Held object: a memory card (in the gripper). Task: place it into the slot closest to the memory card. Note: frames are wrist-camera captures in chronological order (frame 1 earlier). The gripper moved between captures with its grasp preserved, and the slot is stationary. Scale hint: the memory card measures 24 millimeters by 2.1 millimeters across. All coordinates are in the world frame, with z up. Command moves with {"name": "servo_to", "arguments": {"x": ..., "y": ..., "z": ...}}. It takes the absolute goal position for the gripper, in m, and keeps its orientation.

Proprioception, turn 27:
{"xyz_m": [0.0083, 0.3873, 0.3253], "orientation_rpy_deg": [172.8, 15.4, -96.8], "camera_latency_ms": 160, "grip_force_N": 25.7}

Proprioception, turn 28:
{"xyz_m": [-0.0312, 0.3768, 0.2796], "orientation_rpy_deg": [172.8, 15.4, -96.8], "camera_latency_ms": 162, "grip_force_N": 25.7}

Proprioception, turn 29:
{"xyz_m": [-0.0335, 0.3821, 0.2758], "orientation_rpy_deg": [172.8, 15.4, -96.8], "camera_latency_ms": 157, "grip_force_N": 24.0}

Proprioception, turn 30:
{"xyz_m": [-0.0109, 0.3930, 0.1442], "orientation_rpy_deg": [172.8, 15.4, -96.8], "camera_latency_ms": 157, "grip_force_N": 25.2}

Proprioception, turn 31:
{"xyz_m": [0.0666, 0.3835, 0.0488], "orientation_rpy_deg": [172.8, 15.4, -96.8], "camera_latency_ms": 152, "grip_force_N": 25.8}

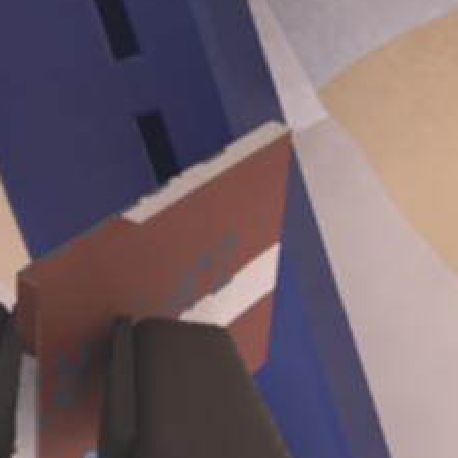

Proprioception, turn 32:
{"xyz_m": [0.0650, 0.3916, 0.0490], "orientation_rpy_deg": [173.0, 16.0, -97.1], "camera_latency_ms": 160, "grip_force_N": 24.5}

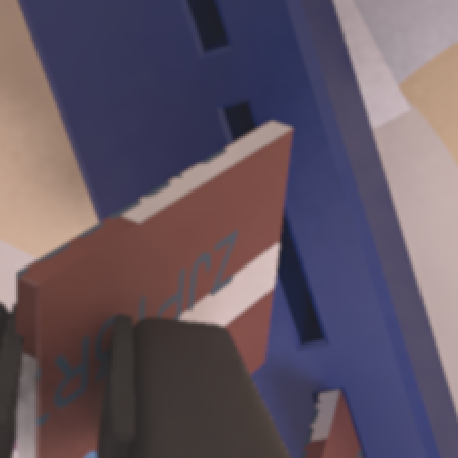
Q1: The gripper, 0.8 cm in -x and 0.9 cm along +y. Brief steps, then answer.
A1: Now at [0.0650, 0.3916, 0.0490]
Move by [-0.0080, 0.0090, 0.0000]
x: 0.0650 - 0.0080 = 0.0570
y: 0.3916 + 0.0090 = 0.4006
z: 0.0490 + 0.0000 = 0.0490
Answer: {"name": "servo_to", "arguments": {"x": 0.0570, "y": 0.4006, "z": 0.0490}}
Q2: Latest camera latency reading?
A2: 160 ms
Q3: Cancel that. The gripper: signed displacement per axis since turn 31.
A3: [-0.0016, 0.0081, 0.0002]
